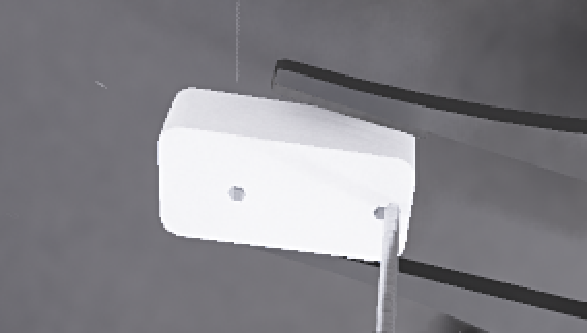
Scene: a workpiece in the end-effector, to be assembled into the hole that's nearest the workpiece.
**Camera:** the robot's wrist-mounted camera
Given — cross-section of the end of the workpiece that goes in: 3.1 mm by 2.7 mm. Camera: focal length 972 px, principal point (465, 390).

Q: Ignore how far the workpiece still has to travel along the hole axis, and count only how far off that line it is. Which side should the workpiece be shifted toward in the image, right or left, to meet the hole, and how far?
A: Left, 2.1 mm
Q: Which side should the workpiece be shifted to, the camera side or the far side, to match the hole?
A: The far side, 1.5 mm.
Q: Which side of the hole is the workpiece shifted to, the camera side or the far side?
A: The camera side, 1.5 mm.
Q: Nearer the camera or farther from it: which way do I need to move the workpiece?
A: Farther from it.
